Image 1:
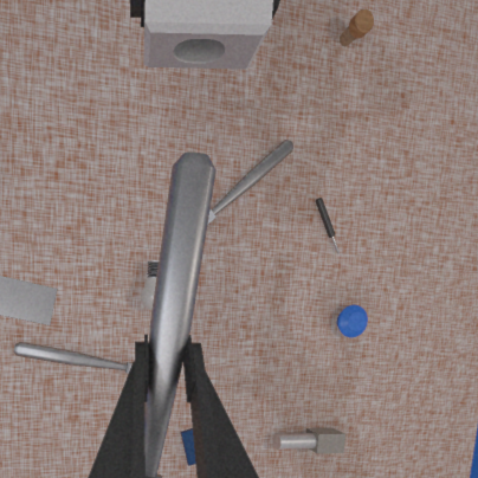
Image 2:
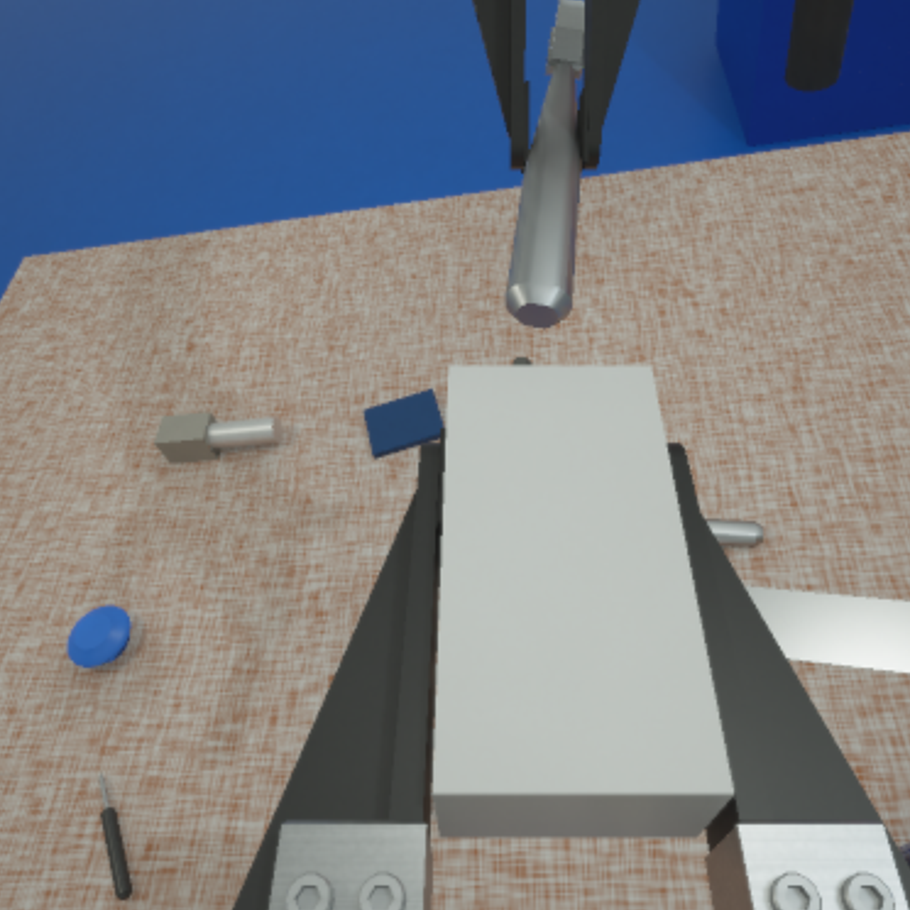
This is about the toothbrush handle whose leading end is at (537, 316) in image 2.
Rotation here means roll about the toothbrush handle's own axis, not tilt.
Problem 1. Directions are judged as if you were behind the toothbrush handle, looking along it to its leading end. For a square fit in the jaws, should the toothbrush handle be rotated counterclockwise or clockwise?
Clockwise

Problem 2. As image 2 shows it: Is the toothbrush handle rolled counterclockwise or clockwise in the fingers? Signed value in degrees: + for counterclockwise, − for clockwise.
-6

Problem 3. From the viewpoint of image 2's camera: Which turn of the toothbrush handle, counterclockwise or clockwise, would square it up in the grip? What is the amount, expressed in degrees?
Counterclockwise, 6°
